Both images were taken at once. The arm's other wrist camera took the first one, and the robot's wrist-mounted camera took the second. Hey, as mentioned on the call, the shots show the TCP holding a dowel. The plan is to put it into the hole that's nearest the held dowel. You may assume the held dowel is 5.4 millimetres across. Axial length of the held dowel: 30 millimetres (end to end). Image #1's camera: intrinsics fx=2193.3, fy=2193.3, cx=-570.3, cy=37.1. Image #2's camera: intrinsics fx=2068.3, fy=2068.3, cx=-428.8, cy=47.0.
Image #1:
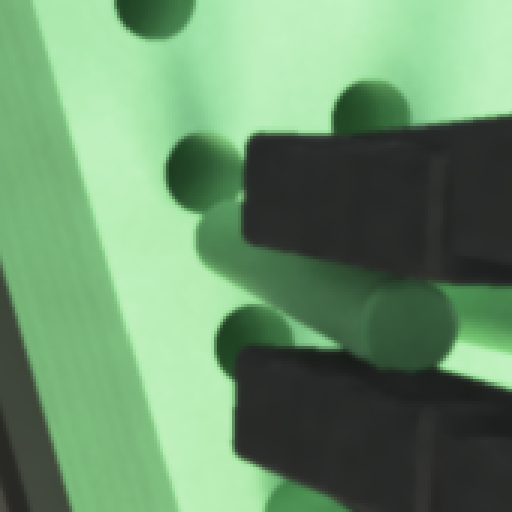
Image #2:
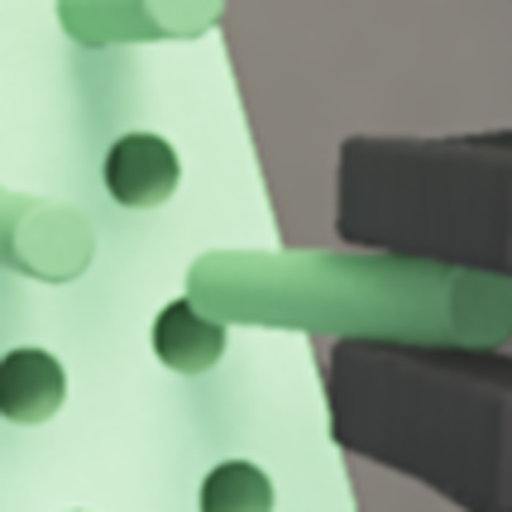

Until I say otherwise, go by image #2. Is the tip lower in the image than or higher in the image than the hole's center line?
higher
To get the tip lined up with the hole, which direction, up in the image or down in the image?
down
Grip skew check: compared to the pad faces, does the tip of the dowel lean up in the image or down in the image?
down
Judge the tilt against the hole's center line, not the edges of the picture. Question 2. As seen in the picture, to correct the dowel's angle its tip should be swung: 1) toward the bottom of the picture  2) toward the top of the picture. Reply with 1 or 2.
2
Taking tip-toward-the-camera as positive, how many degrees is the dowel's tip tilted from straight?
6 degrees
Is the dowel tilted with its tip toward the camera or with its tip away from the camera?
It's tilted 6° with its tip toward the camera.
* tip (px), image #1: (232, 238)
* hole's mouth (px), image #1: (204, 172)
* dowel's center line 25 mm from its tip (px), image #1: (376, 312)
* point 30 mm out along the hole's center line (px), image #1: (440, 205)
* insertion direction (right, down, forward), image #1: [-0.09, 0.00, 1.00]
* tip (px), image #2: (215, 285)
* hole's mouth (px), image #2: (189, 335)
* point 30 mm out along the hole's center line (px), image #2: (385, 405)
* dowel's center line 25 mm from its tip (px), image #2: (433, 301)
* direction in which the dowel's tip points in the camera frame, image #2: [-0.21, 0.08, 0.97]
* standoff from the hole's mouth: 4.5 mm
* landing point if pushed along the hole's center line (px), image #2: (191, 278)
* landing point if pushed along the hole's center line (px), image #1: (202, 232)
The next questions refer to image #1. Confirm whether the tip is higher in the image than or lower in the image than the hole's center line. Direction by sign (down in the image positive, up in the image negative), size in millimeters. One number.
+4.1
